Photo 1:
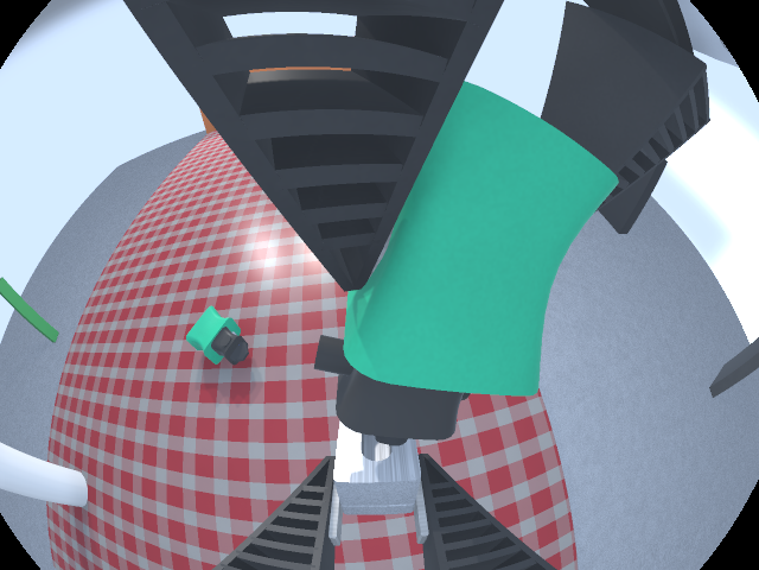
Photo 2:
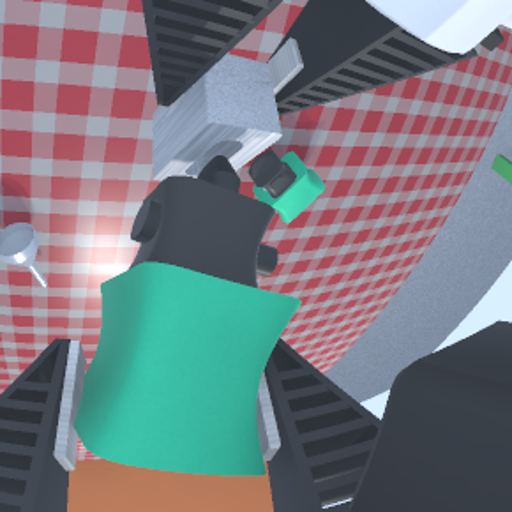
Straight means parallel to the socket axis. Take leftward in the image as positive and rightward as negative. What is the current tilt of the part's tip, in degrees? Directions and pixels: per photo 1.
15.9°

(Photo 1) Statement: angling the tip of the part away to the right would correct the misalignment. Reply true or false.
true

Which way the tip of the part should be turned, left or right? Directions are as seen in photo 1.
It should be turned to the right.

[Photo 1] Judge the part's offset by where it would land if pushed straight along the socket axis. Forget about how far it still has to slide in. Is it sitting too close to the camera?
Yes

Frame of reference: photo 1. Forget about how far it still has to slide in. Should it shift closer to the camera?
No

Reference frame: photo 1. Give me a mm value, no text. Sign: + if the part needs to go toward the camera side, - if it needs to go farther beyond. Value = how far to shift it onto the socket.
-3

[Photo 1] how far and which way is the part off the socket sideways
1 mm right

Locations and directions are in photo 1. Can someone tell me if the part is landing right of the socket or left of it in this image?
It's landing right of it.

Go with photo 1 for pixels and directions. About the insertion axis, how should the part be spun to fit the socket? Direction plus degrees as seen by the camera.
CW 2.7°

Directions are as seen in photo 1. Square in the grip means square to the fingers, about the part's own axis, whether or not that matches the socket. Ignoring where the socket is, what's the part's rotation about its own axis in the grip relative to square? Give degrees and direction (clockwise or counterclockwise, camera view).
19.6° clockwise
